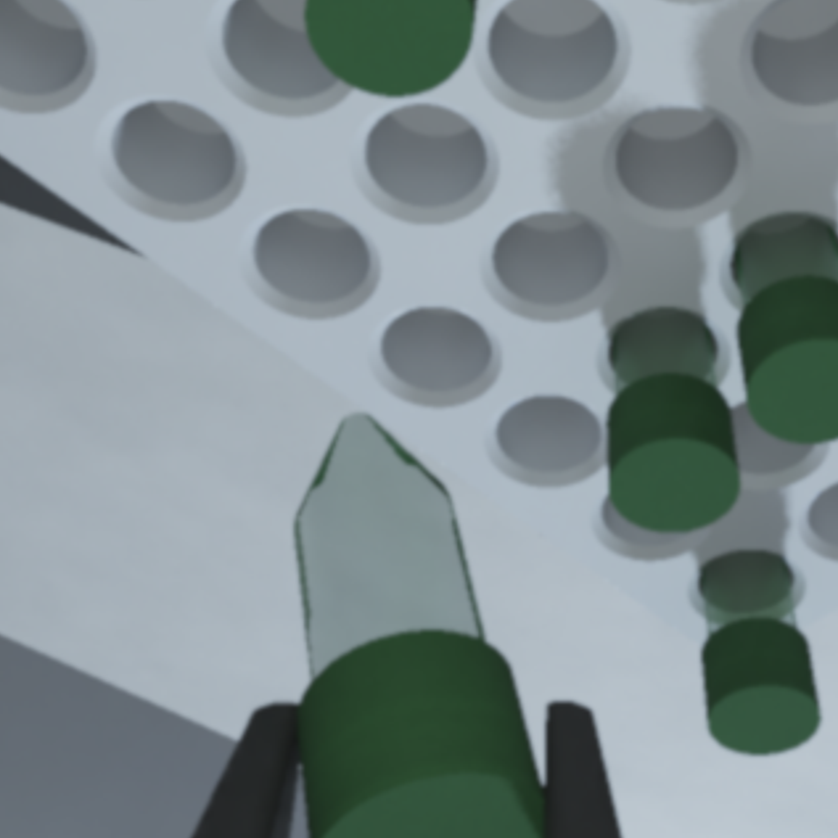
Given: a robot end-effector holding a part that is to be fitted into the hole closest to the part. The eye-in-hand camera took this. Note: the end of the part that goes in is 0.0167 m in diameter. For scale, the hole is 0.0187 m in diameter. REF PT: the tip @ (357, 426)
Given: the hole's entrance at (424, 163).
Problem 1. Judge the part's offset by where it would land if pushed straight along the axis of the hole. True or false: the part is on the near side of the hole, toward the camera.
True

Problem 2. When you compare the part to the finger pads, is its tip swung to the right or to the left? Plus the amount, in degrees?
13.8 degrees left

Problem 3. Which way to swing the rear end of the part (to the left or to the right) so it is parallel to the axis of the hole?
left

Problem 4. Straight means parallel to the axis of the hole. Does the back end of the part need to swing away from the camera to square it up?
Yes

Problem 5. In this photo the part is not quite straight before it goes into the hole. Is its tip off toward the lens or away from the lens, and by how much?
Away from the lens, 3.1°
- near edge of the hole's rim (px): (433, 111)
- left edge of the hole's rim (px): (363, 153)
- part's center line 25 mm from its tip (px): (387, 595)
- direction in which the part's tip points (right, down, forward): [-0.24, -0.57, 0.79]
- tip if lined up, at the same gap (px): (379, 460)
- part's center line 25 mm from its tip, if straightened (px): (326, 601)
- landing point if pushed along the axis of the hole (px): (409, 133)
